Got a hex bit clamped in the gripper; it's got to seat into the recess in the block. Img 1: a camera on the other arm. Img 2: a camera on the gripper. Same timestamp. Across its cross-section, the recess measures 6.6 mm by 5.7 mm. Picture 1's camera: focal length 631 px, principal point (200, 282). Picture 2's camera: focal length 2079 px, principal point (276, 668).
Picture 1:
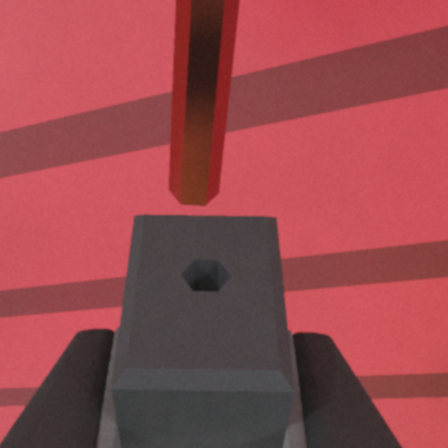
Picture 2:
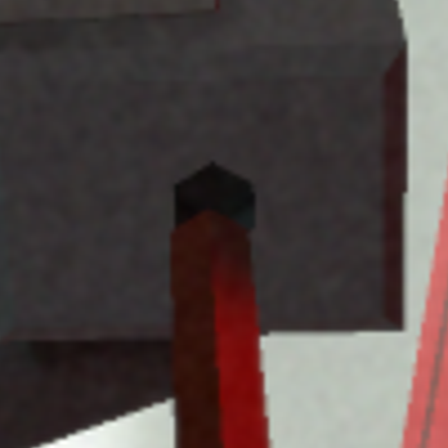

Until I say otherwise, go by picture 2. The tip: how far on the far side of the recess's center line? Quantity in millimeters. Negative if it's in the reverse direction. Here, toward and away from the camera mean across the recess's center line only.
-1.6
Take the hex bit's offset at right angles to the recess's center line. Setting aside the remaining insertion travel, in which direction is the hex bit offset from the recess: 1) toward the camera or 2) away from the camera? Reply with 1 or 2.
1
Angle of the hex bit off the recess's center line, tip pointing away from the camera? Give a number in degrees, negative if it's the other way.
-3
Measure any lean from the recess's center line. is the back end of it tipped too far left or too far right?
right
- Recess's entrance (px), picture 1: (205, 275)
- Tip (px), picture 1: (193, 193)
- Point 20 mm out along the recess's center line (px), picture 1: (208, 148)
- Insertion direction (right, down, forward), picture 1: [-0.01, 0.68, 0.73]
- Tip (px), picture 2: (210, 249)
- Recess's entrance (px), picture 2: (214, 207)
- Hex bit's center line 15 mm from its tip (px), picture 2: (215, 348)
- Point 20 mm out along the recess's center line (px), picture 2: (208, 308)
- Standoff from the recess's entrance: 13.6 mm
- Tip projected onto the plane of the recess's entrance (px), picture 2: (214, 185)
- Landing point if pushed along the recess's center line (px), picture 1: (193, 274)
